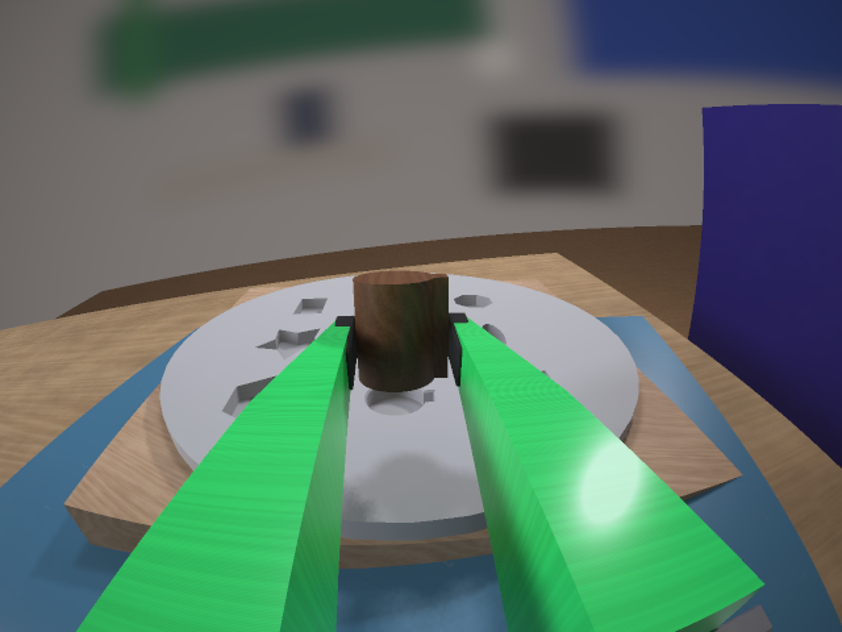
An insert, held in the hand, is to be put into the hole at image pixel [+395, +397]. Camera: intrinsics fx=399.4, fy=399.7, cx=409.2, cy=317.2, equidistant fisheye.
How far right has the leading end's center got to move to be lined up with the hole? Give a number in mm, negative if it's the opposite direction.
-0.6
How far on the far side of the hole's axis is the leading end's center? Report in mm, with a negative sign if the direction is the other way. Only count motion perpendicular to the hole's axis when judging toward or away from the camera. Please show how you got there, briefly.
Leading end at [396, 375], hole at [395, 397]
Gap along the axis ≈ 35.0 mm
Pushed straight in, it lands at [399, 448]
Its miss has a component of 51.4 px towards the camera
Scale that way ≈ 1.3 px/mm
Offset = 51.4 / 1.3 = 39.5 mm
Answer: -39.5
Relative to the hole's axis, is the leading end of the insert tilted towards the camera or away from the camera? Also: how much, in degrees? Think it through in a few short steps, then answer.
Leading end at [396, 375]
30 mm back along its center line: [394, 295]
If it were straight, that would be at [394, 297]
The difference has a component of 3.1 px away from the camera
At about 0.94 px/mm, that's 3.1 / 0.94 = 3.3 mm
Its rear end leans asin(3.3 / 30) = 6° that way, so its leading end points towards the camera
Answer: 6° towards
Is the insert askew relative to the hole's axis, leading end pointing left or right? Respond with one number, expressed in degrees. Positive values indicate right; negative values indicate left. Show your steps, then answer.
Leading end at [396, 375]
30 mm back along its center line: [394, 295]
If it were straight, that would be at [394, 297]
The difference has a component of 0.3 px left
At about 2.95 px/mm, that's 0.3 / 2.95 = 0.1 mm
Its rear end leans asin(0.1 / 30) = 0° that way
Answer: 0
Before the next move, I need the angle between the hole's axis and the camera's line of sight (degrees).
57
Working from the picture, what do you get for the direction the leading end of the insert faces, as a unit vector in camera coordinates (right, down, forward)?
[0.02, 0.96, 0.27]
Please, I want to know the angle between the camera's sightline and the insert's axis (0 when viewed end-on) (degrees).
66
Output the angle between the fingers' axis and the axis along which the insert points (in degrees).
99
